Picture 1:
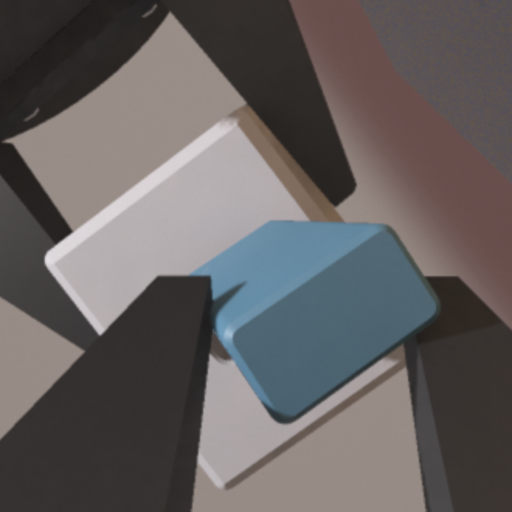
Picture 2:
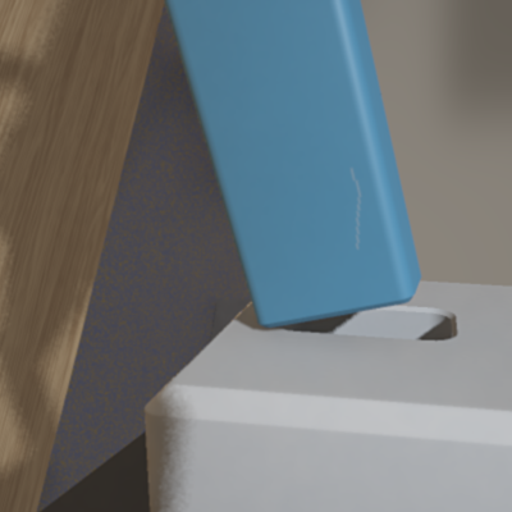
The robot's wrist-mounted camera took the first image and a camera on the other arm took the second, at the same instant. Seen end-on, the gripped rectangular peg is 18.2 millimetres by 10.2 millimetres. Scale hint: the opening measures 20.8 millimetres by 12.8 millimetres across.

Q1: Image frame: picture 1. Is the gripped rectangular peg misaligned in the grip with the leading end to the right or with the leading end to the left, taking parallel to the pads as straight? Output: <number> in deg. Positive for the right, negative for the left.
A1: -11.7
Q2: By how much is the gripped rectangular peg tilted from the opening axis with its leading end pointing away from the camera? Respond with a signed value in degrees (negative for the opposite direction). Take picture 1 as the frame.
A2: 12.9
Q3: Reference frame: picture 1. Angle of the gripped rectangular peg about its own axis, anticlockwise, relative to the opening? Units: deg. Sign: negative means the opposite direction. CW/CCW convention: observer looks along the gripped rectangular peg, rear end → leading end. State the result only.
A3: -4.4
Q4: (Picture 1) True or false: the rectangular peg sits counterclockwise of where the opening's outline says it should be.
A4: False.
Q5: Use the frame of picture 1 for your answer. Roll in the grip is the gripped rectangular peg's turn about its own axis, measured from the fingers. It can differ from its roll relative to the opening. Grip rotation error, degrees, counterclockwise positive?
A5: +33.0°
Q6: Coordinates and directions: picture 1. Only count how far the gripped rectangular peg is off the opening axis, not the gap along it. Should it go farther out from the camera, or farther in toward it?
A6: Farther out from the camera, 5.0 mm.
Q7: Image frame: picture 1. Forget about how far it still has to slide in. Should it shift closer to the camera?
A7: No
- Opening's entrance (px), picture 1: [252, 302]
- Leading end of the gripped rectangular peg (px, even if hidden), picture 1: [245, 274]
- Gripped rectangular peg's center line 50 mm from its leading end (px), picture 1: [311, 309]
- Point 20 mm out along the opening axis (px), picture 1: [244, 343]
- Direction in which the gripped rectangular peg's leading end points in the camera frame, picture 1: [-0.14, 0.09, 0.99]
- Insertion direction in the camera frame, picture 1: [0.06, -0.09, 0.99]
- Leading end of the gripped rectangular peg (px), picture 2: [342, 304]
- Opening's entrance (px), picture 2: [366, 318]
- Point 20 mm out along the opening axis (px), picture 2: [373, 152]
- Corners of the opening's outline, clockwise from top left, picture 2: [294, 300], [451, 310], [453, 340], [272, 328]
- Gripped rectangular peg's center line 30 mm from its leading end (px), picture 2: [273, 33]
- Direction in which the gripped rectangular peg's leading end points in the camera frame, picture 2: [0.24, 0.94, 0.25]
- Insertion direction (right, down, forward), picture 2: [-0.03, 0.96, 0.27]
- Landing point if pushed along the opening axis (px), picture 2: [341, 329]
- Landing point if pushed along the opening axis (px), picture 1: [246, 269]
